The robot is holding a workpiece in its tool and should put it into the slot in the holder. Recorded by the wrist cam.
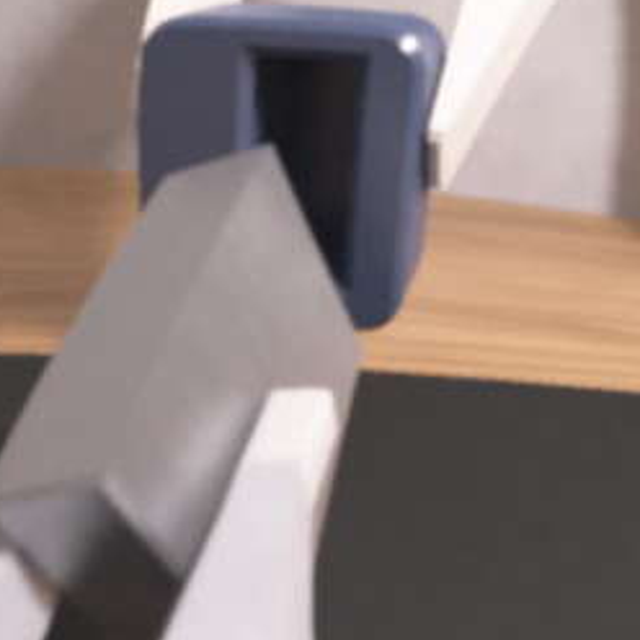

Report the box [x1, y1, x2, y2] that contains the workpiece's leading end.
[175, 147, 357, 361]
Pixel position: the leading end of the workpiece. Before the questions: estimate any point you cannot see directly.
[269, 263]
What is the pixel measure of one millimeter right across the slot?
5.5
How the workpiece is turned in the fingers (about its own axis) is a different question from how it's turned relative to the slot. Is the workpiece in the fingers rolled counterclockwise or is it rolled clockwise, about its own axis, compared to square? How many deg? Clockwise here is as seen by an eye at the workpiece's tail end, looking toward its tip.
Counterclockwise, 13.2 deg
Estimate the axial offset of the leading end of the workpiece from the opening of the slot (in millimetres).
20 mm
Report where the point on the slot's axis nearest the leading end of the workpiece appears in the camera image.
[259, 209]
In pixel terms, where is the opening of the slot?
[295, 174]
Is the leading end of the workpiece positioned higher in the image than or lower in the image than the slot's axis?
Lower
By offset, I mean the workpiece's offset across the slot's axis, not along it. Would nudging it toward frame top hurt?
No
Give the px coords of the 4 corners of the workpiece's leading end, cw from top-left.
[175, 176], [269, 147], [357, 344], [272, 361]
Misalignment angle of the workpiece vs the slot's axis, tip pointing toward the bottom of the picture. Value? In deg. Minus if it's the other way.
-14.2
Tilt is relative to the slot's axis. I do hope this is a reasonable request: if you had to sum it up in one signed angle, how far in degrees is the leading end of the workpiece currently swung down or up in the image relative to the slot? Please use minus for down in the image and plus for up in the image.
+14.2°
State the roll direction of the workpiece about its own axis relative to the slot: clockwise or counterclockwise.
Counterclockwise
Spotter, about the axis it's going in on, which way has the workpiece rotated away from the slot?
Counterclockwise
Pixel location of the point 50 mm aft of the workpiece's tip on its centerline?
[170, 517]
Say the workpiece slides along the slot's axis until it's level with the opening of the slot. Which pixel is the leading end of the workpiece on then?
[303, 223]
